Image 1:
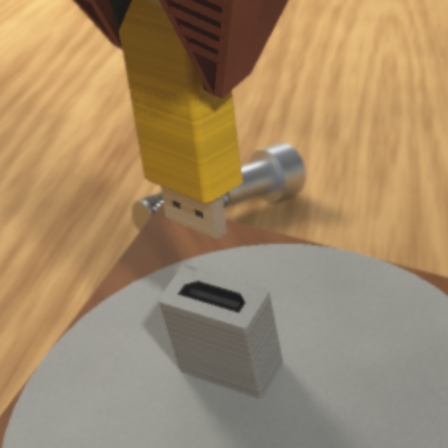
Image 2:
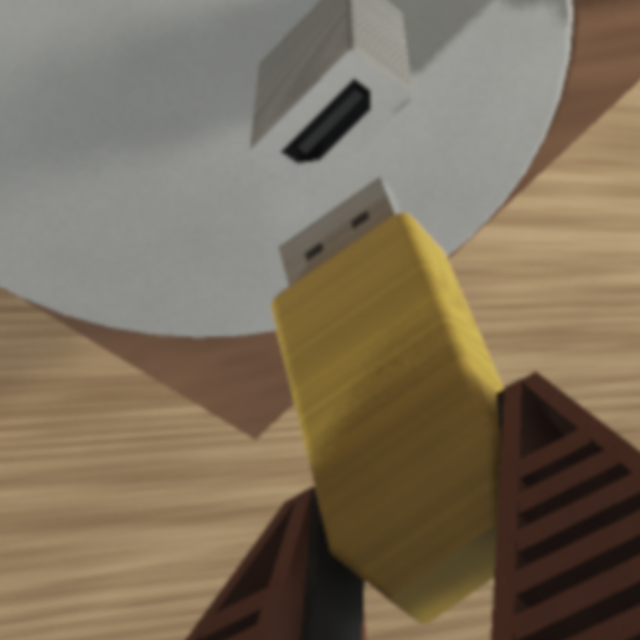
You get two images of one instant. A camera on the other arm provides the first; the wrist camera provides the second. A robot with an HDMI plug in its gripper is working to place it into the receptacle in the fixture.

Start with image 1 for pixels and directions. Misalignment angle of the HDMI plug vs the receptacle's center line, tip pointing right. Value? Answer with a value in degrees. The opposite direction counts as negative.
-5
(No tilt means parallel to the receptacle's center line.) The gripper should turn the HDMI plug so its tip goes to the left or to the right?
So the tip goes to the right.
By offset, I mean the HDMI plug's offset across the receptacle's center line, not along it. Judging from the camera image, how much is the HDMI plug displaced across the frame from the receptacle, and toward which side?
1 mm toward the right
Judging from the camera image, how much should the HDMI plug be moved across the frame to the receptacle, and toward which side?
1 mm toward the left
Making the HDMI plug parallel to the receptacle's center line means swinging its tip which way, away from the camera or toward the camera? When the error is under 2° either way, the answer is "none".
Away
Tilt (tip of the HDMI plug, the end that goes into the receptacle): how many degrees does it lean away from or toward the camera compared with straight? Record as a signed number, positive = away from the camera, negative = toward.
-13°
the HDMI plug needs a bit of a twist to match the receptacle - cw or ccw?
ccw
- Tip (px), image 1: [199, 223]
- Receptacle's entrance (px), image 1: [213, 295]
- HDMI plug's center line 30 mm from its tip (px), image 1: [177, 75]
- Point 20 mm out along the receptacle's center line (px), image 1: [195, 224]
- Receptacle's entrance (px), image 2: [330, 125]
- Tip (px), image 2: [339, 220]
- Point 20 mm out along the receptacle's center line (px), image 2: [331, 220]
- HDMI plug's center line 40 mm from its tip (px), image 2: [444, 530]
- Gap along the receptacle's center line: 19 mm
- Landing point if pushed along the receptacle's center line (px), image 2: [337, 130]
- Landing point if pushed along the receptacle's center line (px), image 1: [216, 291]
